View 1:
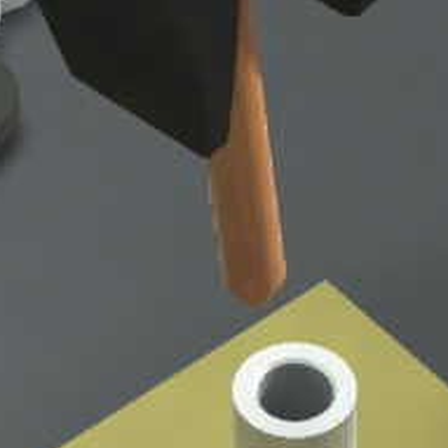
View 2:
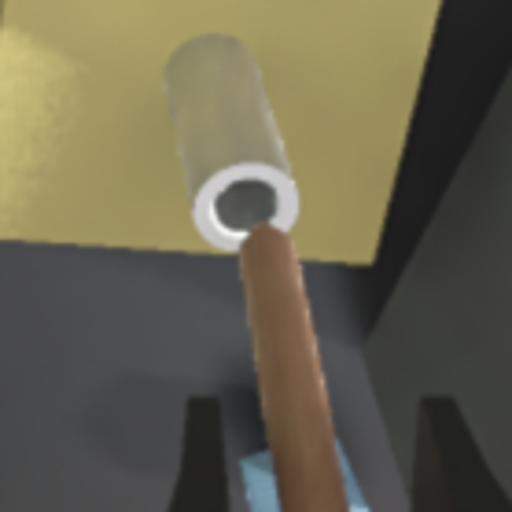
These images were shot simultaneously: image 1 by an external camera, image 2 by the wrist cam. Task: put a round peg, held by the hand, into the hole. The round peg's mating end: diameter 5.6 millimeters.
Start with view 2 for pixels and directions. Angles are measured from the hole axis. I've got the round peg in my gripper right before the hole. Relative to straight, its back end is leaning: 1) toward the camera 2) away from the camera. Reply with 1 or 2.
1
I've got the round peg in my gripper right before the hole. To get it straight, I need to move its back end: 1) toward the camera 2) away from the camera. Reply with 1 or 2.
2
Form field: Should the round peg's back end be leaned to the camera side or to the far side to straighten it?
The back end should be leaned 3° to the far side.
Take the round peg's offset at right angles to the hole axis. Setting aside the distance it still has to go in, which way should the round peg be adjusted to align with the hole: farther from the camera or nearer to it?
Farther
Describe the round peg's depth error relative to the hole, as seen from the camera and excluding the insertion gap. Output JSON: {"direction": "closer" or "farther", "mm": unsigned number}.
{"direction": "closer", "mm": 4.1}
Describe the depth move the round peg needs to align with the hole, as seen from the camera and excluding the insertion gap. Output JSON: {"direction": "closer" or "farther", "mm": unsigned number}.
{"direction": "farther", "mm": 4.1}
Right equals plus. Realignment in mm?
-1.0 mm
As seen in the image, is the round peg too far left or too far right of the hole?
Too far right
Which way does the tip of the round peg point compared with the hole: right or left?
Right
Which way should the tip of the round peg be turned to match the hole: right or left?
Left
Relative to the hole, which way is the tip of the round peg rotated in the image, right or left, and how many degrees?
Right, 3 degrees
